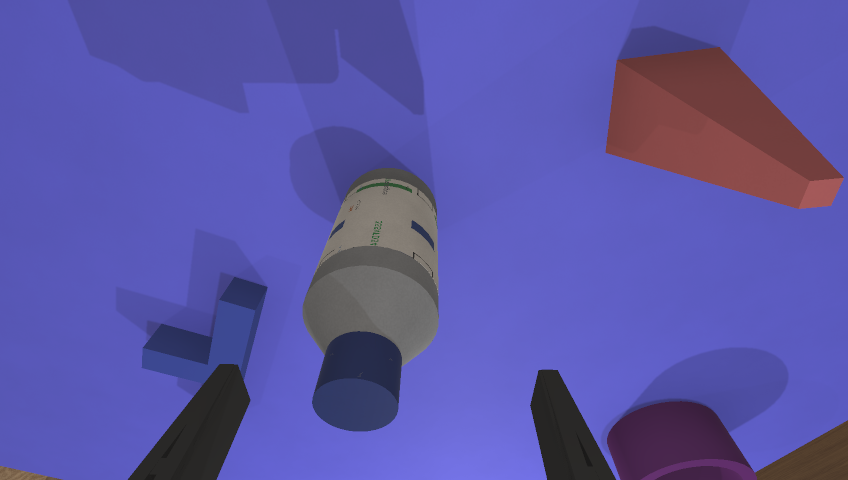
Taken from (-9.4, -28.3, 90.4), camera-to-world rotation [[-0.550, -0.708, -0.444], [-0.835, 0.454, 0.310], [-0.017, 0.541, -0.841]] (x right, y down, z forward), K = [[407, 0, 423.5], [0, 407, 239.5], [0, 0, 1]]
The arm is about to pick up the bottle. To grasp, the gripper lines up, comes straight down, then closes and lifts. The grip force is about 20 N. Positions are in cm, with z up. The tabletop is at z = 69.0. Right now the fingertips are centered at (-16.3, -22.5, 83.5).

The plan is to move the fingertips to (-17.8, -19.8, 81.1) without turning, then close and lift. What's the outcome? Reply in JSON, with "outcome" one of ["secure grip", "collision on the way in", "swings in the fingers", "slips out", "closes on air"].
{"outcome": "secure grip"}

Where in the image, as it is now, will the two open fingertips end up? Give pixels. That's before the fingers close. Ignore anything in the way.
(249, 377) and (466, 381)

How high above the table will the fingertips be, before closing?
12.1 cm

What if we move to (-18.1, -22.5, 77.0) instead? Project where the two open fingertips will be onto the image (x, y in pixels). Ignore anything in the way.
(336, 276) and (519, 279)

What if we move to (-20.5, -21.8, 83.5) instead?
(326, 463) and (569, 468)

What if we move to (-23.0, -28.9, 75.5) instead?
(520, 269) and (689, 271)

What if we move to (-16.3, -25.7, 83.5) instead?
(336, 337) and (655, 342)

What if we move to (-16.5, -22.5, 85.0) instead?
(227, 442) and (552, 448)

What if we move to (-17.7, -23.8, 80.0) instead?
(341, 306) and (564, 309)

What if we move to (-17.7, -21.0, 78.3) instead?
(294, 306) and (486, 309)
